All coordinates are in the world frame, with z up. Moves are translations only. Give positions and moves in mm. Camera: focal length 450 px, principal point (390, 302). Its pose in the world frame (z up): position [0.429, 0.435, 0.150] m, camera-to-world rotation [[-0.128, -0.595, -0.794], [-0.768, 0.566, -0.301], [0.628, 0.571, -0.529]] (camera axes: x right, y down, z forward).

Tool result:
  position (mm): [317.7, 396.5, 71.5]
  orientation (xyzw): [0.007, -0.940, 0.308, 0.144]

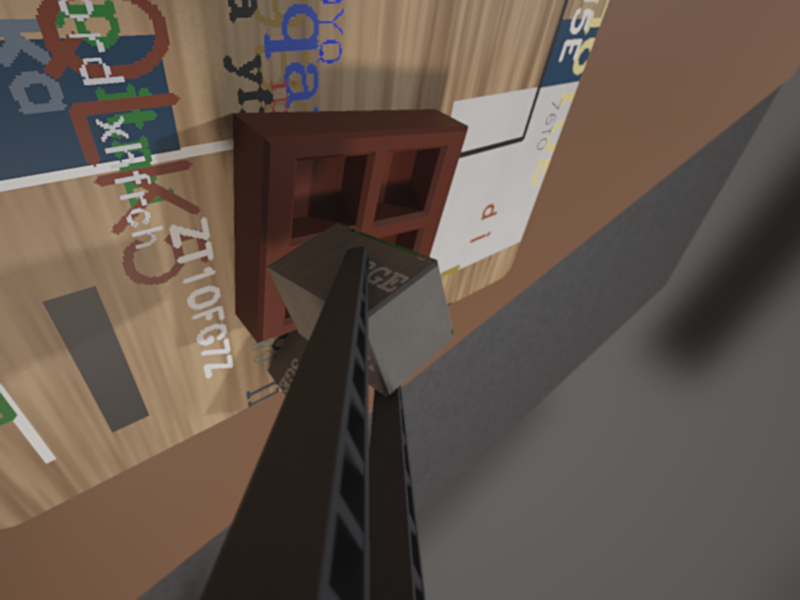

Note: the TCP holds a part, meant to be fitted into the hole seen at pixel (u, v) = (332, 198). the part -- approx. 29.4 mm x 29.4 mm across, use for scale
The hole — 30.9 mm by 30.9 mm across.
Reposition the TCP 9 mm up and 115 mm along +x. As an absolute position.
[432.7, 396.5, 80.5]

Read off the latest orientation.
[0.007, -0.940, 0.308, 0.144]
